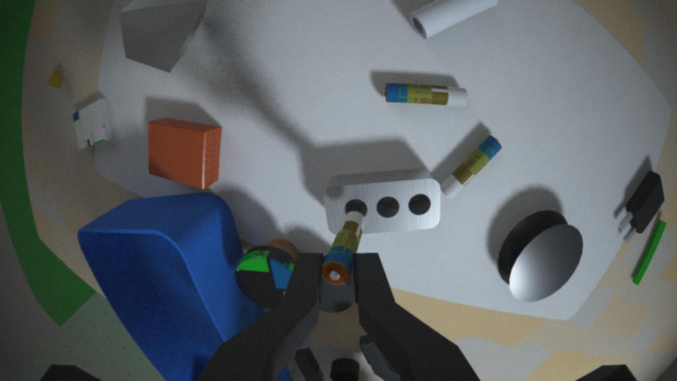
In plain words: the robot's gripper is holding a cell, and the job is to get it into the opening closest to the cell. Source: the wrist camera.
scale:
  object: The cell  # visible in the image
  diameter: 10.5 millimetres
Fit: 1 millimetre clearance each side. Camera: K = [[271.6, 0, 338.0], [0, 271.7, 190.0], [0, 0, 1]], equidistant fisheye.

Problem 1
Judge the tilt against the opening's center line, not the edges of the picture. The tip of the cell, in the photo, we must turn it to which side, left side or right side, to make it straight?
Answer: left

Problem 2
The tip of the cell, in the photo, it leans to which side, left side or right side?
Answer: right
